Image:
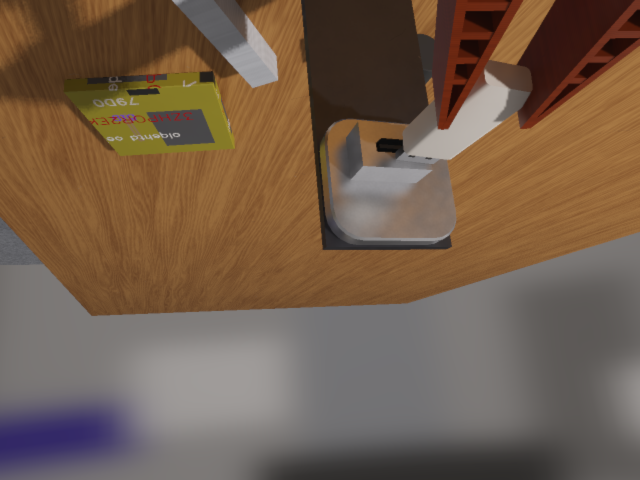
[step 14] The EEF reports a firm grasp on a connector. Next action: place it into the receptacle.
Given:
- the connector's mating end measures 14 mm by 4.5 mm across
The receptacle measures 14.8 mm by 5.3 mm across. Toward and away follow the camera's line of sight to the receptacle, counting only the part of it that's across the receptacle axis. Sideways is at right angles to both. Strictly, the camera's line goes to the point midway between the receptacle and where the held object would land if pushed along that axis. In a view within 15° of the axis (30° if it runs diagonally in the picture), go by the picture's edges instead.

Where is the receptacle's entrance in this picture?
[395, 145]
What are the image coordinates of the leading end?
[414, 156]
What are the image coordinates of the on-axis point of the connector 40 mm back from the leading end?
[486, 94]
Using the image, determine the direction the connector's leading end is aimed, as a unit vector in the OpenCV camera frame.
[-0.28, 0.23, 0.93]
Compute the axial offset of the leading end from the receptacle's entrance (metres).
0.0004 m
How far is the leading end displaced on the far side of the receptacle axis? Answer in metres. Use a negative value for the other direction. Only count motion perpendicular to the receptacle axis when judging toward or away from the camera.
0.0023
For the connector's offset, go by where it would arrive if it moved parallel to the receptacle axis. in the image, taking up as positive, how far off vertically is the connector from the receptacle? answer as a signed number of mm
-6.8 mm
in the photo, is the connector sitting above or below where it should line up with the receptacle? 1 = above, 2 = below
2
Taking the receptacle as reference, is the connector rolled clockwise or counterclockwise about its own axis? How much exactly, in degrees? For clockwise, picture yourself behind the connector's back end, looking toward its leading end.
Clockwise, 4 degrees
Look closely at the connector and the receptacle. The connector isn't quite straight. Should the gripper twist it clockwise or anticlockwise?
anticlockwise
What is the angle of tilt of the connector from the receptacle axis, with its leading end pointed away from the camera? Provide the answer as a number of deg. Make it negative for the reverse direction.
3
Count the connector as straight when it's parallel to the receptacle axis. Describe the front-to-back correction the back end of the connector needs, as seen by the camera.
Leaning away from the camera
